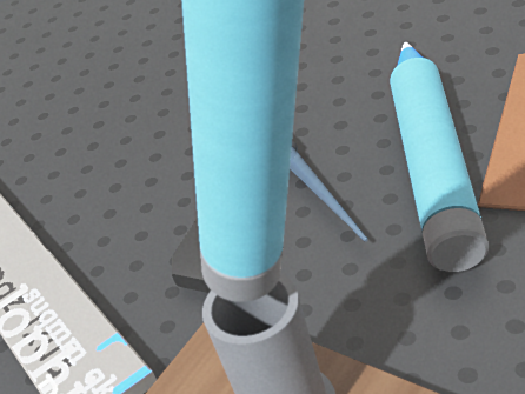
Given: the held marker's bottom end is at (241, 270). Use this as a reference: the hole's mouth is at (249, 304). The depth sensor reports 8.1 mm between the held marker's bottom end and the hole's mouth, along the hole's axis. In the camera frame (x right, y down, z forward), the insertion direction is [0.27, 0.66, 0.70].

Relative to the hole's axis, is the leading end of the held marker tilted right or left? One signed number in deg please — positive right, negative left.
-10
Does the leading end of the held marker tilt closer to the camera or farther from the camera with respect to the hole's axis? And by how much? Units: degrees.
farther, 15°
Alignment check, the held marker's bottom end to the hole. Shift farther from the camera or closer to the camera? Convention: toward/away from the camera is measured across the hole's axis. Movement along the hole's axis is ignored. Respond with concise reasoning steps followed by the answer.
Leading end at (241, 270), hole at (249, 304)
Gap along the axis ≈ 8.1 mm
Pushed straight in, it lands at (250, 296)
Its miss has a component of 7.1 px farther from the camera
Scale that way ≈ 3.6 px/mm
Offset = 7.1 / 3.6 = 2.0 mm
Answer: closer
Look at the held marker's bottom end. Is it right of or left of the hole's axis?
right
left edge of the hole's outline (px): (211, 317)
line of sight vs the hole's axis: 42°
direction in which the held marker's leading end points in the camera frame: [0.03, 0.52, 0.85]
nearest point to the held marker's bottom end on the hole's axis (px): (240, 278)
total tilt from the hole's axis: 18°
